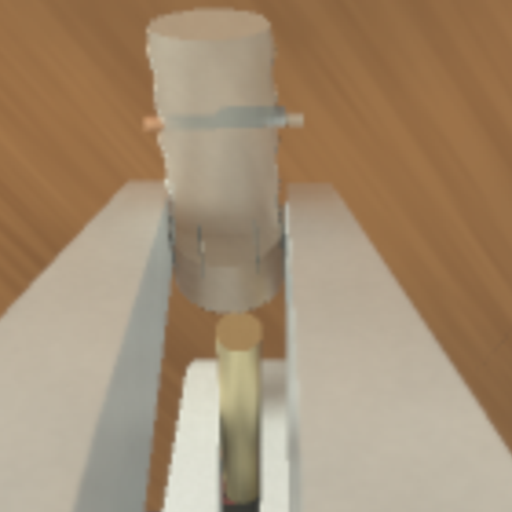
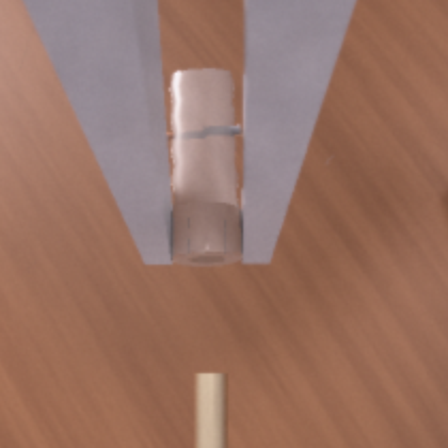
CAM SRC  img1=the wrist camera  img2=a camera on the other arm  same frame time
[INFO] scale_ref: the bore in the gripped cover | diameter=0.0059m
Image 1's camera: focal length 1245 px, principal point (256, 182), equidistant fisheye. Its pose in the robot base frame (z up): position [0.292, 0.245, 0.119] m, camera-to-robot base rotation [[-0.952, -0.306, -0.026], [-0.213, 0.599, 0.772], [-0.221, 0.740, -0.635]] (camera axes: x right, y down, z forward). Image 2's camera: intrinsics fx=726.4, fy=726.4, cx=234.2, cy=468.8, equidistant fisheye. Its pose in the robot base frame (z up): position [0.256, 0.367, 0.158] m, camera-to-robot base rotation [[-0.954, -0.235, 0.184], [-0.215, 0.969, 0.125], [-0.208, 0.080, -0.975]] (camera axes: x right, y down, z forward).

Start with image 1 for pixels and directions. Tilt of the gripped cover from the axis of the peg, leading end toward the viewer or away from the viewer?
toward
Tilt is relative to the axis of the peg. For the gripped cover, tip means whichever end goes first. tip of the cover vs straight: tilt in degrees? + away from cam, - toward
-3°
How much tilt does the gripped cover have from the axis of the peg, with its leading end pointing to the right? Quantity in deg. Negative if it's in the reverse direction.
+2
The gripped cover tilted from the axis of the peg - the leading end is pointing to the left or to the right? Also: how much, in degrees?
2° right
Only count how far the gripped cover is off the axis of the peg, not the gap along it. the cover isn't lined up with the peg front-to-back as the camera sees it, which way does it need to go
back, away from the camera
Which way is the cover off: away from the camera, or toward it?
toward
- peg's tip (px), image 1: (238, 331)
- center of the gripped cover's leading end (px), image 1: (230, 268)
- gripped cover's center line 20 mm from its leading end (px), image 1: (218, 136)
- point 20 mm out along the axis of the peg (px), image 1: (236, 232)
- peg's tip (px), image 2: (211, 373)
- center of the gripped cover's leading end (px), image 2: (207, 259)
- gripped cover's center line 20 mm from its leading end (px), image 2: (203, 144)
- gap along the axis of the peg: 18.5 mm
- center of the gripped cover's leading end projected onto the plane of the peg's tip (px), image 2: (207, 373)
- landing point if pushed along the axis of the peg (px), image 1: (233, 358)
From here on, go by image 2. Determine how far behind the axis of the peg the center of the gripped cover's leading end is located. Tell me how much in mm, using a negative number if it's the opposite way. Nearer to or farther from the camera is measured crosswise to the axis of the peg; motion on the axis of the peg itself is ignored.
-3.5
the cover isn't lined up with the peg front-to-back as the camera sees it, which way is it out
forward, toward the camera
